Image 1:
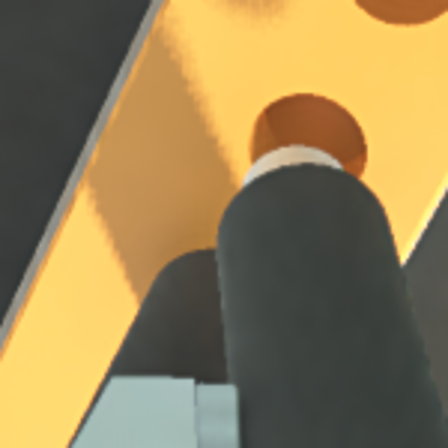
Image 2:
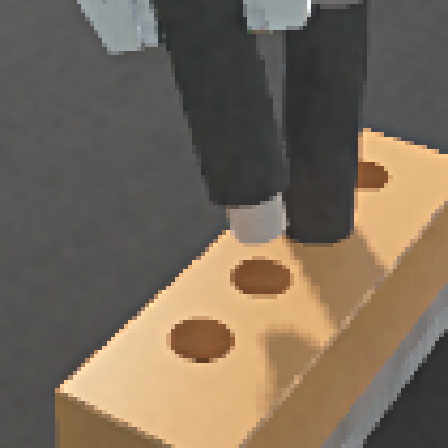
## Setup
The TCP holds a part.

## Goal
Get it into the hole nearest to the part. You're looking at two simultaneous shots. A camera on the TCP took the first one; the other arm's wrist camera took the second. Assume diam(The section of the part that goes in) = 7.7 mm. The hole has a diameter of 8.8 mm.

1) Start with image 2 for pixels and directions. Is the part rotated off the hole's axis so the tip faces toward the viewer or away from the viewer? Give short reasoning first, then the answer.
If it were straight, the part would be seen about 55° from end-on
It's seen about 58° from end-on
Its back end leans 58 - 55 = 3° away from the viewer, so its tip points toward the viewer
Final answer: Toward
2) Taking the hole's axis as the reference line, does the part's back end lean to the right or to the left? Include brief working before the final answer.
Tip at (260, 229)
30 mm back along its center line: (209, 33)
If it were straight, that would be at (267, 32)
The difference has a component of 57.8 px to the left
At about 8.02 px/mm, that's 57.8 / 8.02 = 7.2 mm
Its back end leans asin(7.2 / 30) = 14° that way, so its tip points to the right
Final answer: Left
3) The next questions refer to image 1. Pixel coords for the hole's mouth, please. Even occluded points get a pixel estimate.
(307, 149)
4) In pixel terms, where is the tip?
(295, 195)
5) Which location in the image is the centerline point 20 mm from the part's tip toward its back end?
(321, 338)
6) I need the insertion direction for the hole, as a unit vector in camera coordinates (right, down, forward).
[0.25, -0.35, 0.90]
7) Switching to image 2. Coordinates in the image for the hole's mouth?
(261, 277)
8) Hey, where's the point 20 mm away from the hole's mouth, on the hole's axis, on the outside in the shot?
(266, 156)
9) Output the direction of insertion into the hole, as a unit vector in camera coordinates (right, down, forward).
[0.03, 0.87, 0.49]
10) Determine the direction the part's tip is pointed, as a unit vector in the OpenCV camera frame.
[0.26, 0.87, 0.42]
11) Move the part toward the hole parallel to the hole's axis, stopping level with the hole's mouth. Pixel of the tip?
(258, 277)
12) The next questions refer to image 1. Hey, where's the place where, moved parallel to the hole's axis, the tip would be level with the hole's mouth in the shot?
(313, 150)
